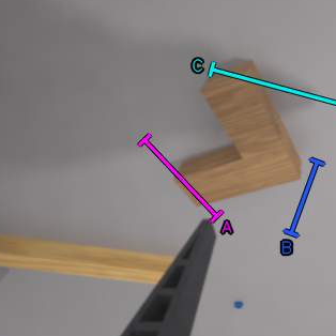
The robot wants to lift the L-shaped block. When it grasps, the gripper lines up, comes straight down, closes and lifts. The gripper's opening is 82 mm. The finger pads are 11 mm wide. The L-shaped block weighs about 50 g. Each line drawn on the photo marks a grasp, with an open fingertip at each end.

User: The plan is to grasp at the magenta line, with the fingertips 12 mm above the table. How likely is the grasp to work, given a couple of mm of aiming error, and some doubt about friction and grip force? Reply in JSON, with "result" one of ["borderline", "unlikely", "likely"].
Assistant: {"result": "likely"}
